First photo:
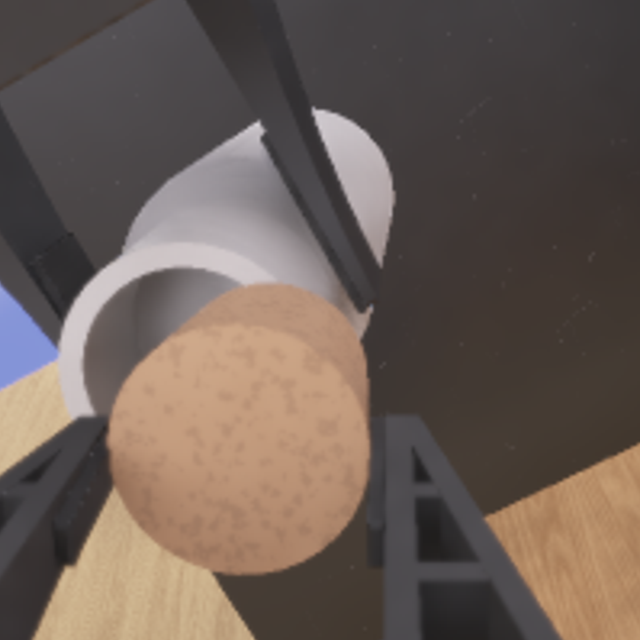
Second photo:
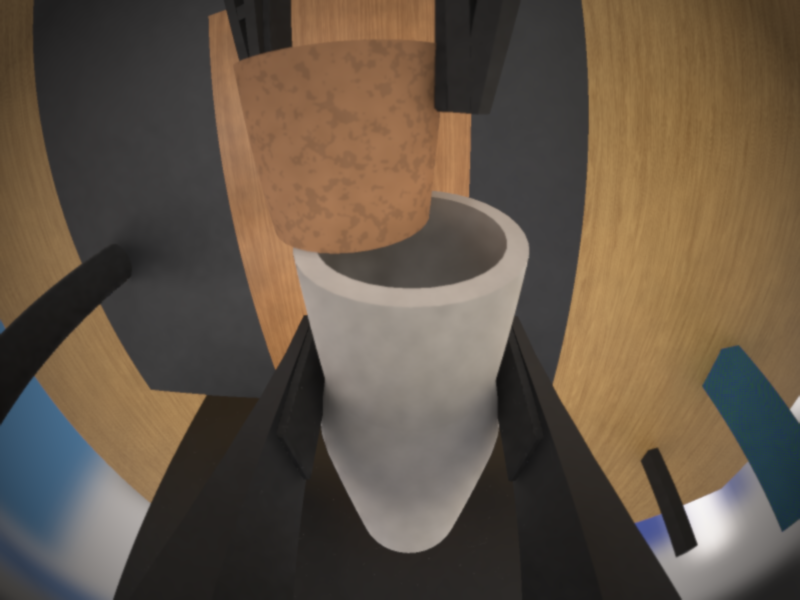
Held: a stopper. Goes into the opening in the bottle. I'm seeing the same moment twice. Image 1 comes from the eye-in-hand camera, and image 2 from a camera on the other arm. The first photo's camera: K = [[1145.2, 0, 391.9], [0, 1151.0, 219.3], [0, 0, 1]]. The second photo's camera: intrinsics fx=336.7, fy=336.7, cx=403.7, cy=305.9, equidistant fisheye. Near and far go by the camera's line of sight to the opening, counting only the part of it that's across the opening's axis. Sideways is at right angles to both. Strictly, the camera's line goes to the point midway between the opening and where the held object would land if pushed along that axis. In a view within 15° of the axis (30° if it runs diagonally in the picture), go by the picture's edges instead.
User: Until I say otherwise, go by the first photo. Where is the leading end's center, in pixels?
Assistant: (271, 376)

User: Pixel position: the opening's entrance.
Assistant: (187, 371)

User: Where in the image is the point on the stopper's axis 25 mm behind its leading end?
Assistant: (239, 449)

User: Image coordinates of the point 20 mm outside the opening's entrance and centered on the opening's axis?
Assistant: (150, 426)

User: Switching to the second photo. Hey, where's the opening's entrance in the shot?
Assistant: (411, 230)

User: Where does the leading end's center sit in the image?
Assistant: (351, 213)

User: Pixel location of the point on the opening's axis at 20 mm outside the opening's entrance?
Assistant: (410, 90)

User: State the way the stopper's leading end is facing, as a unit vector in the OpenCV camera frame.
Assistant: [0.01, 0.76, 0.65]

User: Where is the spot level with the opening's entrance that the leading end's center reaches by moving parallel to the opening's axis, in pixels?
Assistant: (351, 215)

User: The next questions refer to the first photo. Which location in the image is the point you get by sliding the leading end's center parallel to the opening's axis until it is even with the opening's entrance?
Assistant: (272, 375)

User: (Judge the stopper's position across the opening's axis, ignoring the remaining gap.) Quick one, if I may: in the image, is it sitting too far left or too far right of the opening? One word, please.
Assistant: right

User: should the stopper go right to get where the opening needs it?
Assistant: no

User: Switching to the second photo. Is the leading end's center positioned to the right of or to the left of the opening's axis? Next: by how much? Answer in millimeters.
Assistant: left, 9.0 mm

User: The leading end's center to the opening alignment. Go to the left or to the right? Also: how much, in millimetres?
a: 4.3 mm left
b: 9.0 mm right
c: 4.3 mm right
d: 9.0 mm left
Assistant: b
